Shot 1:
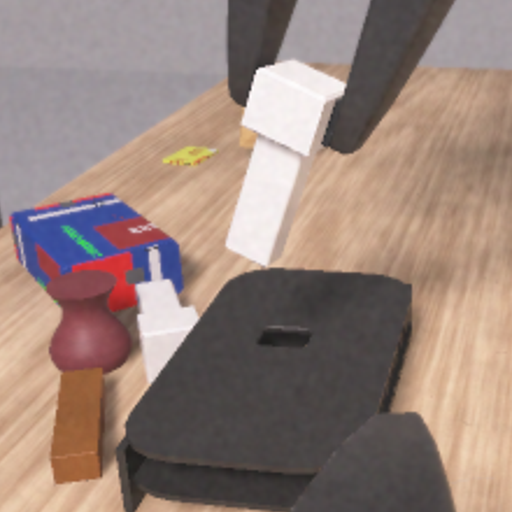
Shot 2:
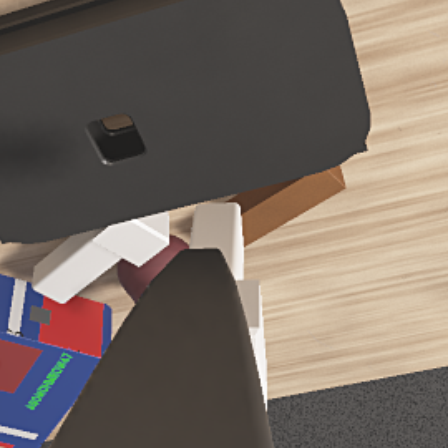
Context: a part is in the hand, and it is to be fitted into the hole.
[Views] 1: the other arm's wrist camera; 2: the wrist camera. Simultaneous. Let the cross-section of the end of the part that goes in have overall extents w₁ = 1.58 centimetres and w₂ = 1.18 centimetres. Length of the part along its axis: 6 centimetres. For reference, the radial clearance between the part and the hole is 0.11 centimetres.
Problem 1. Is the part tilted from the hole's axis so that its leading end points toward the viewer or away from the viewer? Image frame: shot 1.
away
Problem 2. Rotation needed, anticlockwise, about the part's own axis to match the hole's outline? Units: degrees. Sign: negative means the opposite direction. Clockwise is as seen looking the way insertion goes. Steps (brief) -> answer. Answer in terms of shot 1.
Across its leading end, its midline runs from x=234, y=243 to x=271, y=262
Matched to the hole, that would run from x=232, y=245 to x=272, y=261
So it's rolled about 12° clockwise
Answer: 12
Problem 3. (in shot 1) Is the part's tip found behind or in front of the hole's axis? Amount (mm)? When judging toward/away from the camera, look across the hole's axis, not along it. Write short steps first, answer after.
Shot 1: leading end at x=252, y=253, hole at x=284, y=336
Shot 2: leading end at x=219, y=228, hole at x=116, y=140
Let g be the gap along the axis, d the offset away from shot 1's camera, and s the offset to the right in shot 1
s ≈ -9.0 mm
In shot 1 it looks 26.8 mm out along the axis: 0.88 g + 0.47 d + 0.01 s = 26.8
In shot 2 it looks 27.9 mm across the axis (right is positive): -0.77 d - 0.64 s = 27.9
Solving: g = 45.9 mm, d = -28.8 mm
Answer: in front, 28.8 mm
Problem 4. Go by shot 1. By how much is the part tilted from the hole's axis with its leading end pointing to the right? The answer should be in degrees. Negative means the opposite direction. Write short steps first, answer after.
Leading end at x=252, y=253
50 mm back along its center line: x=298, y=107
If it were straight, that would be at x=241, y=96
The difference has a component of 56.1 px to the right
At about 3.44 px/mm, that's 56.1 / 3.44 = 16.3 mm
Its tail end leans asin(16.3 / 50) = 19° that way, so its leading end points to the left
Answer: -19
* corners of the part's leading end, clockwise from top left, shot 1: x=226, y=248, x=241, y=239, x=278, y=258, x=264, y=267
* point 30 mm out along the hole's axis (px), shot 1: x=280, y=261
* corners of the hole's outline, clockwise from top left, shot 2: x=84, y=125, x=127, y=113, x=147, y=154, x=105, y=165
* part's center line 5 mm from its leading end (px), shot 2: x=218, y=238
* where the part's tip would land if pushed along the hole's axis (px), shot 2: x=209, y=115
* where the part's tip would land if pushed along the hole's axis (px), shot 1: x=261, y=378
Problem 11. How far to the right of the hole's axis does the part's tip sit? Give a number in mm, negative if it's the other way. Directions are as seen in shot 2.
28.7
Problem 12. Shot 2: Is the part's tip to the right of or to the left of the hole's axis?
right
